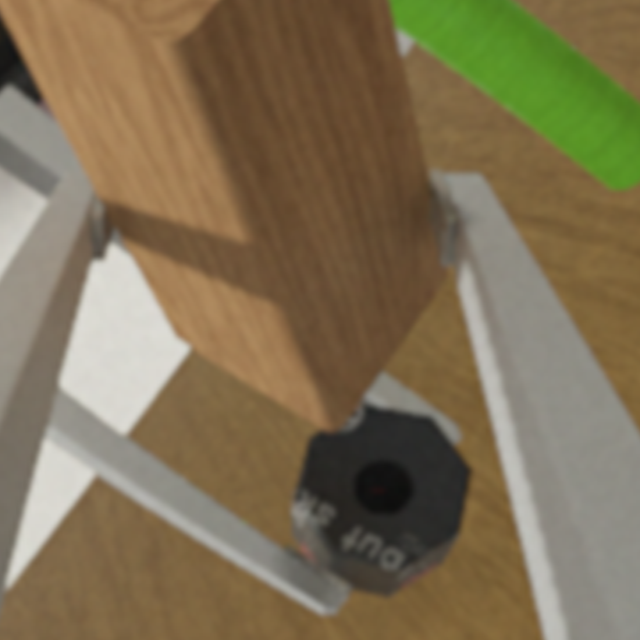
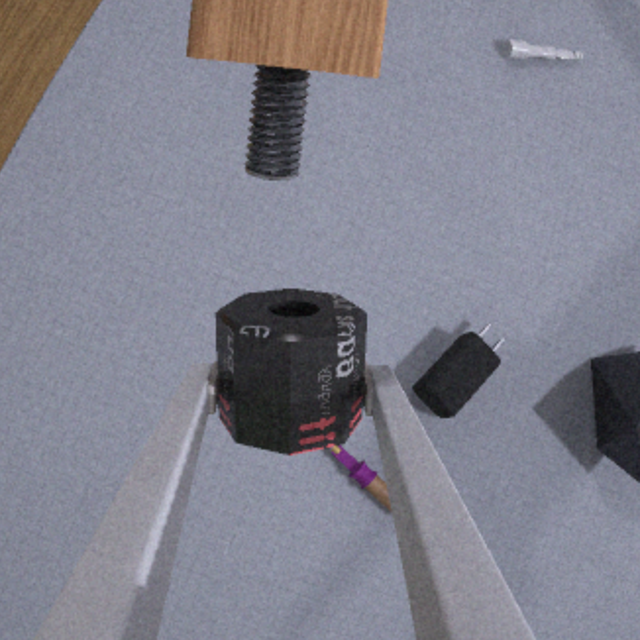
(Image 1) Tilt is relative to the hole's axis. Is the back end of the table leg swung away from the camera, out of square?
No

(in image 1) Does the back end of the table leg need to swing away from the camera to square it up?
Yes

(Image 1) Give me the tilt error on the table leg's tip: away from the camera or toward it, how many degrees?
Away from the camera, 2°

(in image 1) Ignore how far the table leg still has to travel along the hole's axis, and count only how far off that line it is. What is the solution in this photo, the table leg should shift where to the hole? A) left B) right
B

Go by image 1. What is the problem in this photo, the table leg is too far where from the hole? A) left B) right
A

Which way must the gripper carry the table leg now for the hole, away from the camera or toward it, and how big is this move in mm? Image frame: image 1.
Toward the camera, 10.4 mm.

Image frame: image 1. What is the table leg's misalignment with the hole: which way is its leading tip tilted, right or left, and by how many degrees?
Right, 10 degrees

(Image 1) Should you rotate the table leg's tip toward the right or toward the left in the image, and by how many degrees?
Toward the left, 10°
